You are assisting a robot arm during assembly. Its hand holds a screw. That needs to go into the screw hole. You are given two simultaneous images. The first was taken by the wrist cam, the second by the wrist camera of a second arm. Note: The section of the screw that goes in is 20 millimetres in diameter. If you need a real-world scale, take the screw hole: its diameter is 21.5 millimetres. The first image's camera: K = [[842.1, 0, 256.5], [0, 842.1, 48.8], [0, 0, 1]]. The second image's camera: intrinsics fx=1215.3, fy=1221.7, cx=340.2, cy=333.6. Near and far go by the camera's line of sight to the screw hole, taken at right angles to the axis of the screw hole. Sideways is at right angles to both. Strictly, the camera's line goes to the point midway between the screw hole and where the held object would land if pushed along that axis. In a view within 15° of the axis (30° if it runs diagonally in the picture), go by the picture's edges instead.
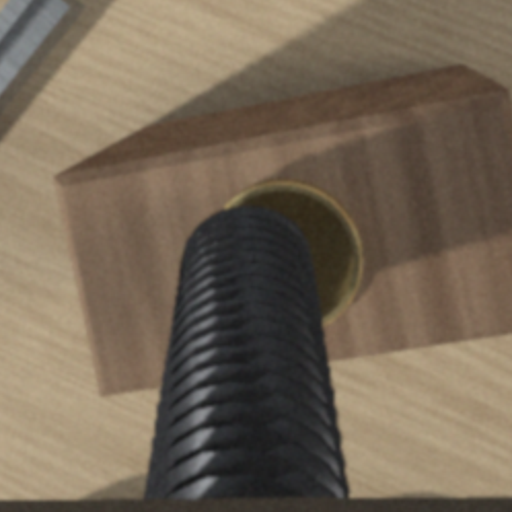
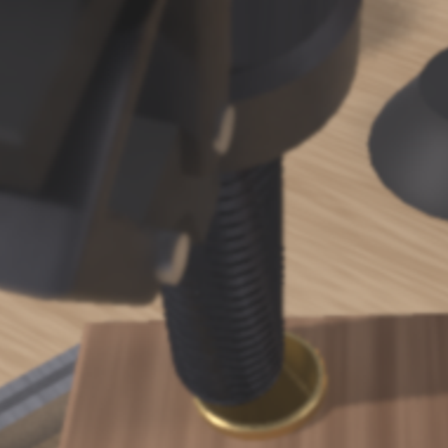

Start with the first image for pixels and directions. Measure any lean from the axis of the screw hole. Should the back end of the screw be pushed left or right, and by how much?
Left, 11°
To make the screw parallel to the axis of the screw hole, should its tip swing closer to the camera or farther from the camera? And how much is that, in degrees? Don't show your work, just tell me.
8° farther
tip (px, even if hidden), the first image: [246, 263]
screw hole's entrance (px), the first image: [283, 259]
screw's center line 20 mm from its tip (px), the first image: [246, 341]
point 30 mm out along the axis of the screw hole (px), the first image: [259, 336]
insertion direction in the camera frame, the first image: [0.13, -0.05, 0.99]
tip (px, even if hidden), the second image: [228, 358]
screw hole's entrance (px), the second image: [258, 376]
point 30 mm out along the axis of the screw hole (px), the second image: [239, 254]
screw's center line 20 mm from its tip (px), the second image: [223, 300]
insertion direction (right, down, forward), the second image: [0.05, 0.67, 0.74]
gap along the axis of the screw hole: 3.4 mm
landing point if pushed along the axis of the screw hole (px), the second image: [231, 371]
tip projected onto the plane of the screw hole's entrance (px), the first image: [249, 256]
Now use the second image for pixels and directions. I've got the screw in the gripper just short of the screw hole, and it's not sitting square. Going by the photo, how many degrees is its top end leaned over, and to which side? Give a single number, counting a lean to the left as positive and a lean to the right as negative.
-3°
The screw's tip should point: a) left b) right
b
